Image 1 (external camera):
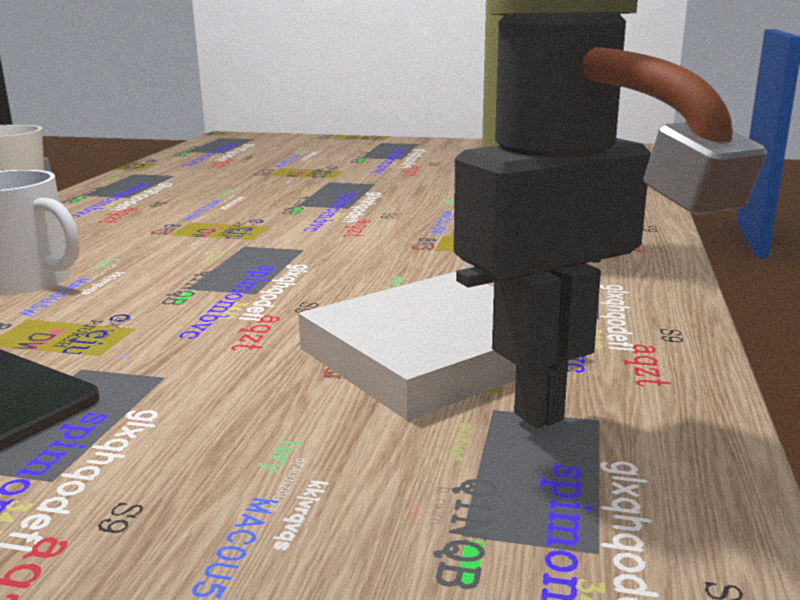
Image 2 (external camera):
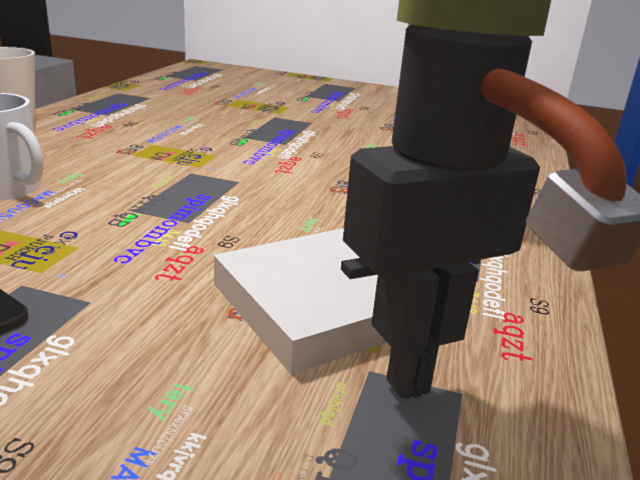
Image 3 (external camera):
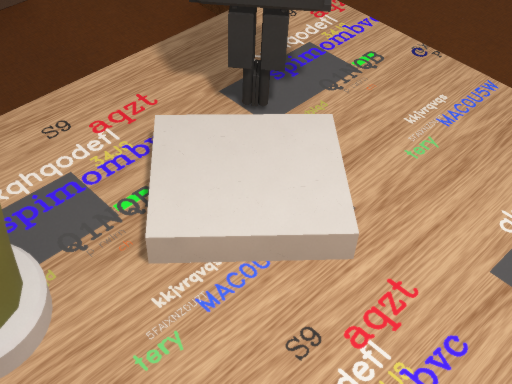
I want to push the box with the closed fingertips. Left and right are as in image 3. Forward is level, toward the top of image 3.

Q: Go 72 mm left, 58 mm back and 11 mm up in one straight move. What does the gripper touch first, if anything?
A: The box
